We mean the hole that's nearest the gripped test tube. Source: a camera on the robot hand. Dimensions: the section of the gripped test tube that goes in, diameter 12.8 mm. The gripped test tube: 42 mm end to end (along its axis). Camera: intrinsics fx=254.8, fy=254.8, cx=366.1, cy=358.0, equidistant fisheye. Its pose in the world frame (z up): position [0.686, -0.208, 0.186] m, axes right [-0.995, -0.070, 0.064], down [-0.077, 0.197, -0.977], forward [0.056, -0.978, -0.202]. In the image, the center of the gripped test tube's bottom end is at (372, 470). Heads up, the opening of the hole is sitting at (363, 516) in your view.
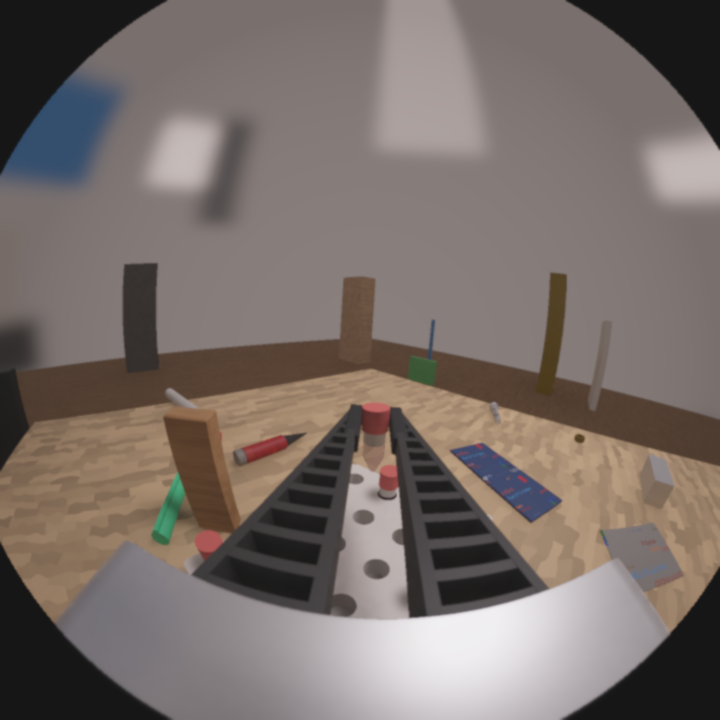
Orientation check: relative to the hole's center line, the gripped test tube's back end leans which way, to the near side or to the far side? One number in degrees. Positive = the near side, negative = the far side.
-3

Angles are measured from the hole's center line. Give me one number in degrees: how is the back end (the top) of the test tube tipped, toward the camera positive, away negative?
-3°

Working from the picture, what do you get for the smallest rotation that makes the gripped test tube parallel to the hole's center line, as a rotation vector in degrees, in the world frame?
[-3, -1, 0]

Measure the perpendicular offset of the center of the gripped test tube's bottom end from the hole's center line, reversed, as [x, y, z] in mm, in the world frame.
[2.8, 1.9, 0.0]

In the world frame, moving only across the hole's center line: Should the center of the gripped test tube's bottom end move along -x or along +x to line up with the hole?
+x

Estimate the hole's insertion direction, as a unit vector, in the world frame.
[0.00, 0.00, -1.00]

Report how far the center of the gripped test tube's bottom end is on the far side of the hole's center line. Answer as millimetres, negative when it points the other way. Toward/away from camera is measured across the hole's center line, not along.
1.9
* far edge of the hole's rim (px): (364, 509)
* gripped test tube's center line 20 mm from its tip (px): (374, 442)
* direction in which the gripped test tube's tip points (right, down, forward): [-0.04, 0.99, 0.16]
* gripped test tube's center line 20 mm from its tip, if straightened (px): (374, 443)
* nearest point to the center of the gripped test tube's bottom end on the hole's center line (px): (367, 472)
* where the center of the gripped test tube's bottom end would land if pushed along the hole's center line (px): (367, 515)
